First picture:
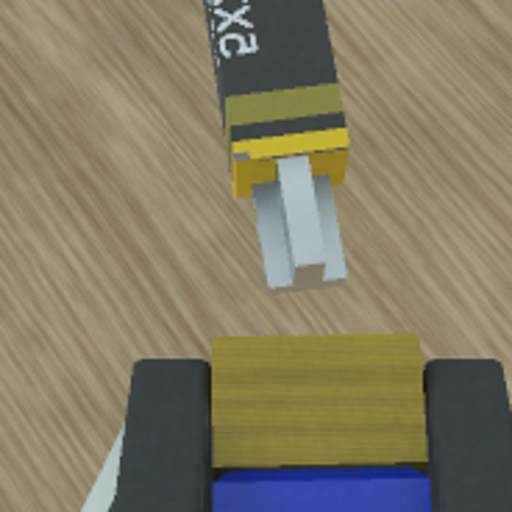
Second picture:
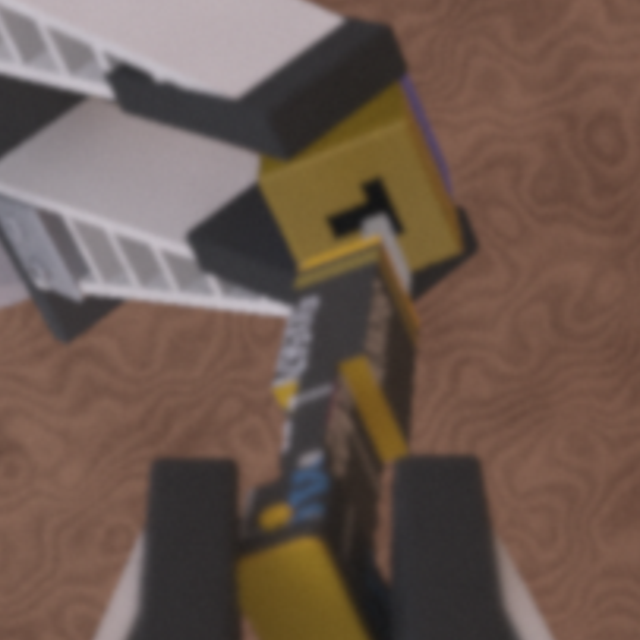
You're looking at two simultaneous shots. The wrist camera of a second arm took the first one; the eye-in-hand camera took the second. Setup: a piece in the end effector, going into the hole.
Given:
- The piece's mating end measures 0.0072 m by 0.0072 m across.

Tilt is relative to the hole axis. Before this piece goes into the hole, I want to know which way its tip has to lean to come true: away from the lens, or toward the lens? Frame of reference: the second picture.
Toward the lens
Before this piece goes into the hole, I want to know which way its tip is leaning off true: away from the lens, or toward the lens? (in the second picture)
Away from the lens
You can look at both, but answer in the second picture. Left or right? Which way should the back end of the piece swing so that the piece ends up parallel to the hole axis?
Right
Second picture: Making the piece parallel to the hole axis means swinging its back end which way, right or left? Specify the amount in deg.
5.2° right
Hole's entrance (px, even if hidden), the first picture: (311, 368)
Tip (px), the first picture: (308, 277)
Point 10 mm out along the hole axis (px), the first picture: (307, 263)
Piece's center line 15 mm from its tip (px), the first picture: (282, 126)
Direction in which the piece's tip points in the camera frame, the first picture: [0.16, 0.93, -0.32]
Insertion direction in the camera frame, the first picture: [0.03, 0.92, -0.38]
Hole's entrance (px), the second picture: (361, 216)
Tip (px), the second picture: (365, 254)
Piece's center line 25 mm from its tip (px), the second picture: (350, 356)
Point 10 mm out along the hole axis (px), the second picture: (365, 260)
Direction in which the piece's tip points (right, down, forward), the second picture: [0.10, -0.45, 0.89]
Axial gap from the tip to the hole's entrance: 8.6 mm
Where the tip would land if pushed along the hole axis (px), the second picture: (362, 217)
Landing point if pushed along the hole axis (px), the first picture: (312, 368)
